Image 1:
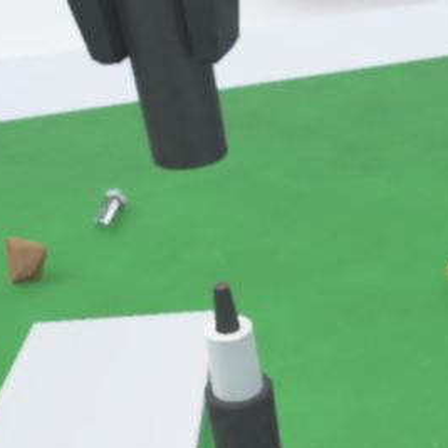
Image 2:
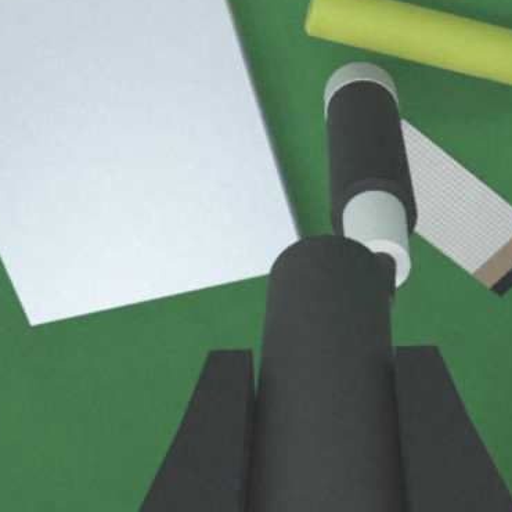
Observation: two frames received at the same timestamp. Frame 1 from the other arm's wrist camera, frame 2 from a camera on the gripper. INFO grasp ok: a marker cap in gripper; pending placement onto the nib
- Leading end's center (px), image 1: (190, 156)
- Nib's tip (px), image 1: (220, 285)
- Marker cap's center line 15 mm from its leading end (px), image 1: (175, 81)
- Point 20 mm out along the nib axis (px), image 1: (204, 192)
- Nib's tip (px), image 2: (383, 302)
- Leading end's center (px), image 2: (327, 284)
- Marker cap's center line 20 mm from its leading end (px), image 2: (326, 383)
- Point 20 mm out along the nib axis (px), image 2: (393, 386)
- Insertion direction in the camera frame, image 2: [0.00, -0.42, 0.91]
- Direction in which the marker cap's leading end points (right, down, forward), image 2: [0.02, -0.42, 0.91]
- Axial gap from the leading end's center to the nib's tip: 20.3 mm
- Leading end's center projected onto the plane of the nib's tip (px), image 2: (325, 207)
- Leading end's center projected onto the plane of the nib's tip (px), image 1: (206, 245)
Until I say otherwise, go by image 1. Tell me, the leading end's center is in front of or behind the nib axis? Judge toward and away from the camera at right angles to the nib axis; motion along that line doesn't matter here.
Behind
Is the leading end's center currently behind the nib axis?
Yes
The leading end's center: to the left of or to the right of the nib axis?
Left
